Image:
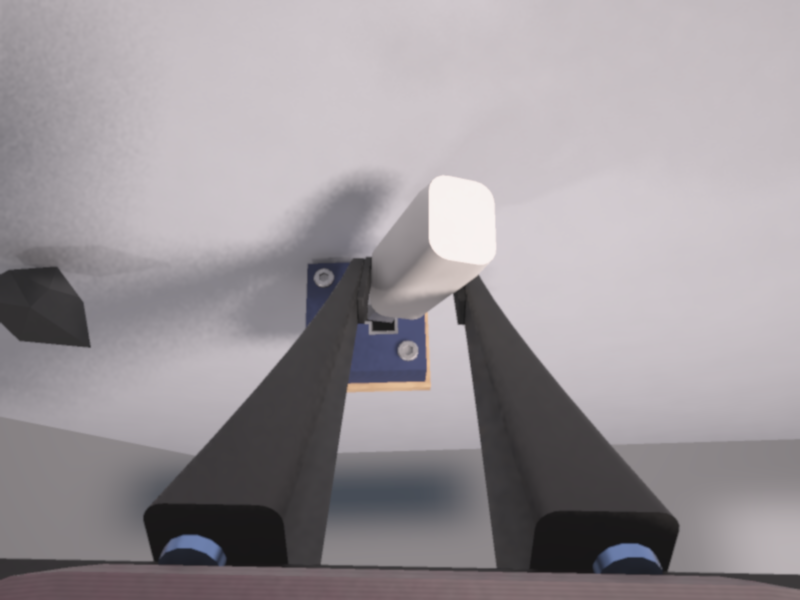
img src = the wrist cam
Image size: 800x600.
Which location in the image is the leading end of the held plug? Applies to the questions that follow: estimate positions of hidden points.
[379, 300]

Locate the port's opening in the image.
[383, 312]

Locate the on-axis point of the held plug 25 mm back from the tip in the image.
[413, 267]

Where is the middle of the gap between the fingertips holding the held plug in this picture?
[411, 268]

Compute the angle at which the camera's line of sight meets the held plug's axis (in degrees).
25

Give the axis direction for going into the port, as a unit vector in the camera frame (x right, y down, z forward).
[0.01, 0.34, 0.94]

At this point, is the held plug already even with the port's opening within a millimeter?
no

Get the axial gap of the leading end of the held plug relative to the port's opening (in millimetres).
22.1

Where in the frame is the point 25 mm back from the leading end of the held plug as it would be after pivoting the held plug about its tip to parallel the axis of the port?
[374, 262]

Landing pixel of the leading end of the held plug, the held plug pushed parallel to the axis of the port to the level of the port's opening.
[383, 324]

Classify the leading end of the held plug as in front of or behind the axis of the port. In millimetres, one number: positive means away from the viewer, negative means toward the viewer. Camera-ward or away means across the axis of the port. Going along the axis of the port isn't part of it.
-4.0

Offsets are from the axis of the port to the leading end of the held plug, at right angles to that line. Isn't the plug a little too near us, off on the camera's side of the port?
Yes

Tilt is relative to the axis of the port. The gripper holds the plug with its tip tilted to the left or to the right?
The tip is tilted to the left.

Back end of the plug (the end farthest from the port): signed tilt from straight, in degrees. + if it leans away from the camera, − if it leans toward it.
-4°

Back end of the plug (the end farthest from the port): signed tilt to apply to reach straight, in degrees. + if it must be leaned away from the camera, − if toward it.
4°
